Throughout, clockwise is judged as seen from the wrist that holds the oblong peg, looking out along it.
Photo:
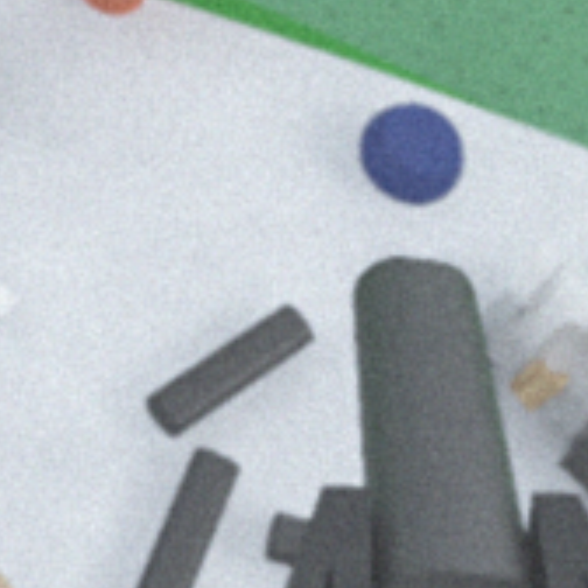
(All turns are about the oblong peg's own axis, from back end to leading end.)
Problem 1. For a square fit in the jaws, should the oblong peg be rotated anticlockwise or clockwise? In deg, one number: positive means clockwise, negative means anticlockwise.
-7
